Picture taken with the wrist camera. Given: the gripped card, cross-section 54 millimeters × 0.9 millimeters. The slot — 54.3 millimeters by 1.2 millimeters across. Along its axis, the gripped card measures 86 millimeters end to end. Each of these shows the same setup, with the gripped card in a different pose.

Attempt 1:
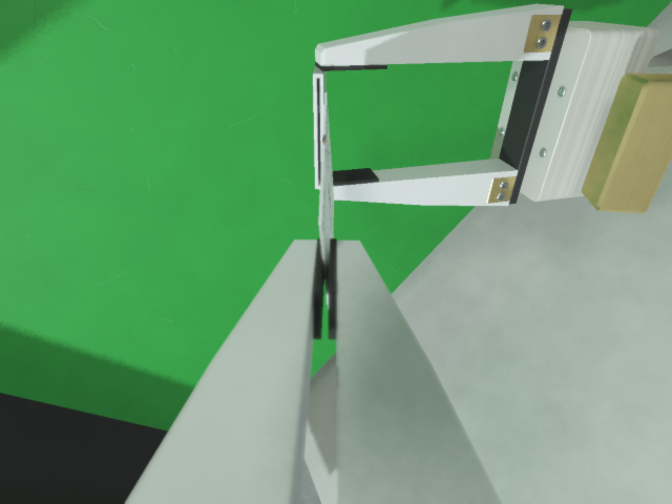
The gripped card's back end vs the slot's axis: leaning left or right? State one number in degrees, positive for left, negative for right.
-1

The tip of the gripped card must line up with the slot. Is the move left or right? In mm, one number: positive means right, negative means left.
-6

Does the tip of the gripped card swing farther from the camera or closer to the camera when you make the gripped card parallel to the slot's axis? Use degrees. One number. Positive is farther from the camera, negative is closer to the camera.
+11

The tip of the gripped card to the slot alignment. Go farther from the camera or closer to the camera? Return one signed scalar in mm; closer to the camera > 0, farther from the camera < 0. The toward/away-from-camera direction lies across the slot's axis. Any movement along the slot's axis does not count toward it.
+1

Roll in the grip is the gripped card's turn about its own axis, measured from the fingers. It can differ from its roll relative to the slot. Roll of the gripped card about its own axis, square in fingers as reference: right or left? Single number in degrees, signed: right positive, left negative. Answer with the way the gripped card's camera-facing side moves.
-4

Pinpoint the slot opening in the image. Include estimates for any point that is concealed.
(318,136)

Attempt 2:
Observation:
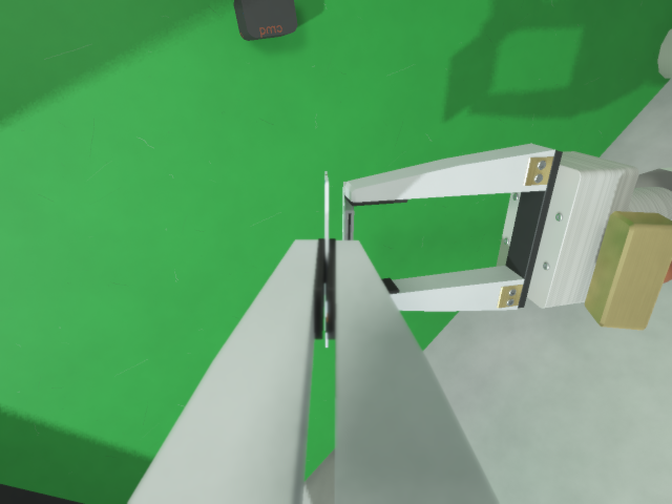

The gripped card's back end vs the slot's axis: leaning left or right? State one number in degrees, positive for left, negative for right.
-2

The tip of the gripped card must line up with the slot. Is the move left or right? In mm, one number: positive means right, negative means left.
+12

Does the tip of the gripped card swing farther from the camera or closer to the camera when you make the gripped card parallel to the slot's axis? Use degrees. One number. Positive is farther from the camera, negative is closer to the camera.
-11

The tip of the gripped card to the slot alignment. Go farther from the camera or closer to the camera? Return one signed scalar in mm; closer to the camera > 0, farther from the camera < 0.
-25

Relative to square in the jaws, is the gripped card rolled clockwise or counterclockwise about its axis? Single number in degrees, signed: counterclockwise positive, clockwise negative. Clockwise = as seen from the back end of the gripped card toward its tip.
0

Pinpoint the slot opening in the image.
(348,258)

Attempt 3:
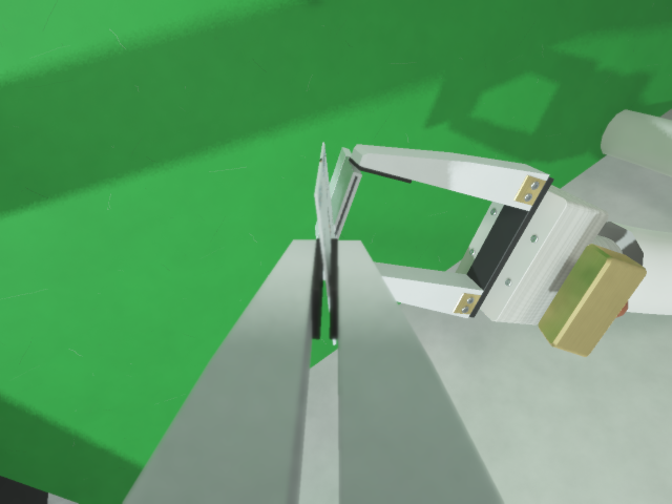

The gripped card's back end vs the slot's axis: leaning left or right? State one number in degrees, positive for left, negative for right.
+4

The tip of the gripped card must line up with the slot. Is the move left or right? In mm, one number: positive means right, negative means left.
+2

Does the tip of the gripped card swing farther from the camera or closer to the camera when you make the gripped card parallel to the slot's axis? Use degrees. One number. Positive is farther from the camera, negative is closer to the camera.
-2

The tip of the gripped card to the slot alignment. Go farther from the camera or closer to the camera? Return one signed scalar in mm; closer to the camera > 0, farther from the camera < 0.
-17

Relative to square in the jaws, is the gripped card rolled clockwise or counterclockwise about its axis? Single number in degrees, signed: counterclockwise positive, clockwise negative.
+6

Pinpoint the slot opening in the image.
(339,224)

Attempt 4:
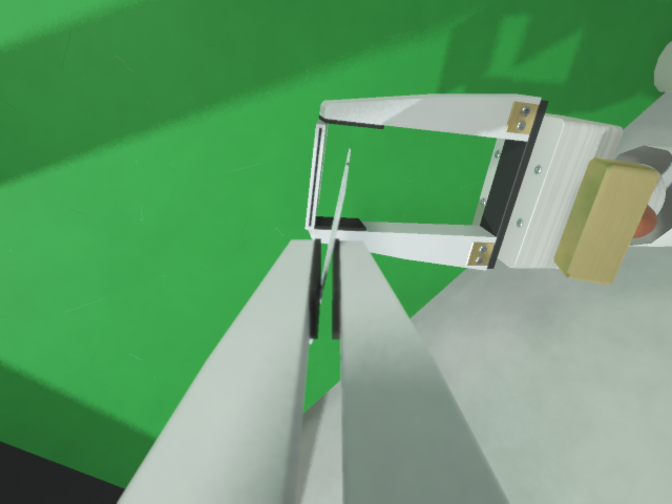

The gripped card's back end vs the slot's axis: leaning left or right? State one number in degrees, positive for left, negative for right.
+2

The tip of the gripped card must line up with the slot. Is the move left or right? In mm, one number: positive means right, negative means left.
-14

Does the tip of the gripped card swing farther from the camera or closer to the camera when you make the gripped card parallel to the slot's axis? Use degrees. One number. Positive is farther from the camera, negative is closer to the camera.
-1

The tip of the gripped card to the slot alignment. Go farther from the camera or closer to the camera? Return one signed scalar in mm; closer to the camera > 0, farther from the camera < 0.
+5

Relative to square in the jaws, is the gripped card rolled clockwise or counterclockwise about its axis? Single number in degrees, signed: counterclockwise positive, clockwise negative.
-11

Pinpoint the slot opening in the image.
(314,179)

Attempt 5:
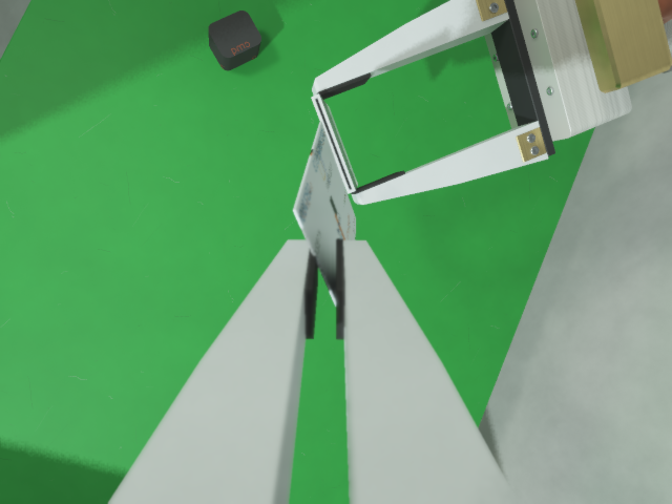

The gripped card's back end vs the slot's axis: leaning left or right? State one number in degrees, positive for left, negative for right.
-1

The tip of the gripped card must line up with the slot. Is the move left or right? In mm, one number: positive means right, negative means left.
-6

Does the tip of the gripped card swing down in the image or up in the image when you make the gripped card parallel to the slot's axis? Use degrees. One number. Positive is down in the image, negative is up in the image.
+21

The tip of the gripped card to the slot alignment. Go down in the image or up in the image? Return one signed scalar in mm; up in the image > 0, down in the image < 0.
+15

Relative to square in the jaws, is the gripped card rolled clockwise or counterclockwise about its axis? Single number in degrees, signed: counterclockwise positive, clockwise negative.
+19

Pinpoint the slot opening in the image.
(333,145)

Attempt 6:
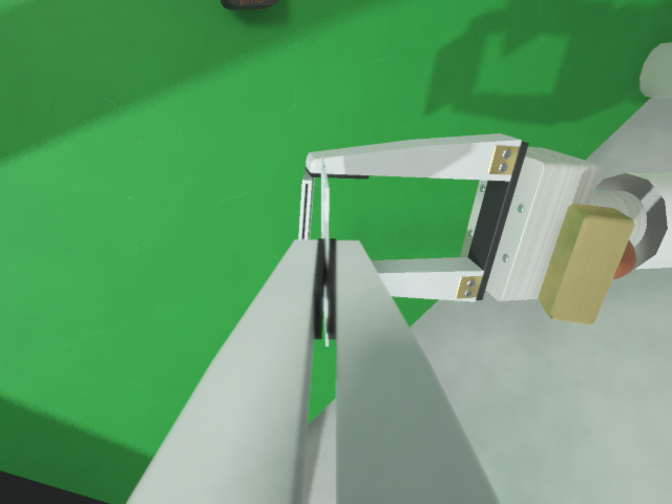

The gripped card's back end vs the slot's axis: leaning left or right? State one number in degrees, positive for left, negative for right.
-2

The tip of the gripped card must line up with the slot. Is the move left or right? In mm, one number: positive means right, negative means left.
-8

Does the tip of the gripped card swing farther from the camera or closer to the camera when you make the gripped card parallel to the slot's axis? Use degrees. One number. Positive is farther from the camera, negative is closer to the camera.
-6

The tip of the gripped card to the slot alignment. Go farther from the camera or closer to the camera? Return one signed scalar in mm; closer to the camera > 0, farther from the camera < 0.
-18

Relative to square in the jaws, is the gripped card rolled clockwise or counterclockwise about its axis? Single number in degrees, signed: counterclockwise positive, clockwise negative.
0

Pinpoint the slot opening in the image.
(303,231)

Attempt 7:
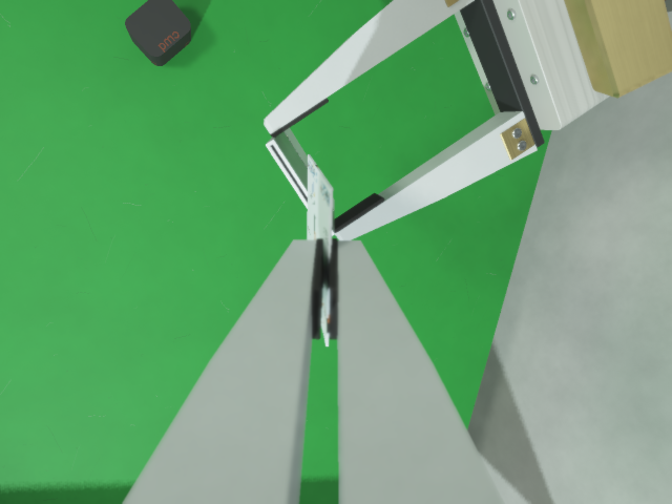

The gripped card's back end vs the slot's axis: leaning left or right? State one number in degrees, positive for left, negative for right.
-7

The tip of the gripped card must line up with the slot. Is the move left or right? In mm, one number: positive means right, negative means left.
-5

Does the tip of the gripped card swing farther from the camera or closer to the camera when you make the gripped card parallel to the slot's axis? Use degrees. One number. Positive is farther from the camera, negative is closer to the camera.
-7

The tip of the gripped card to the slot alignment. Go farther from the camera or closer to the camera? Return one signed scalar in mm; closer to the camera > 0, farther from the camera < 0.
+7

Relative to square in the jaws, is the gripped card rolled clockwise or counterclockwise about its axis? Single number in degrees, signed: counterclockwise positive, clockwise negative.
-1

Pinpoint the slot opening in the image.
(301,191)

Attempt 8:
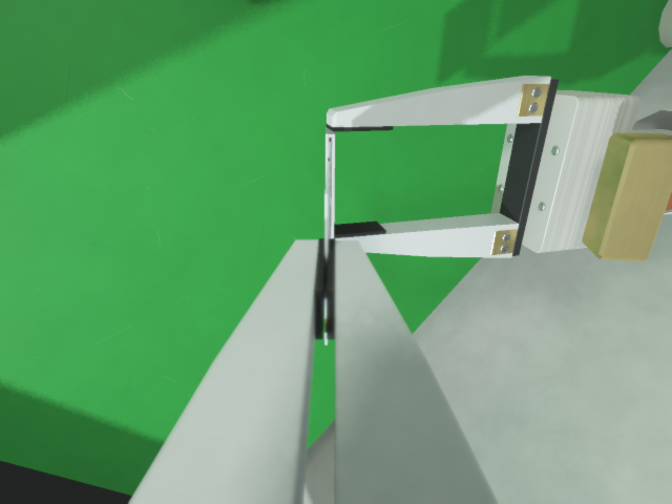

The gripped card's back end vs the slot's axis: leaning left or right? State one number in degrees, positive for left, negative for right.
0

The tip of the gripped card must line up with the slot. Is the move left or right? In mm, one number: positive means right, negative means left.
0

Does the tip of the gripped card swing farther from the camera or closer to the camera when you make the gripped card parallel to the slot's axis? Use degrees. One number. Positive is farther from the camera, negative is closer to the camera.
0

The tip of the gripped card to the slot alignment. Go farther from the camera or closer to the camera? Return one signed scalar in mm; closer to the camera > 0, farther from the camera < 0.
0

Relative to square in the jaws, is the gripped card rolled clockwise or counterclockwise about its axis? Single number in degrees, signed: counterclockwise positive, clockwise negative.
0

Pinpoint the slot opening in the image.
(329,190)
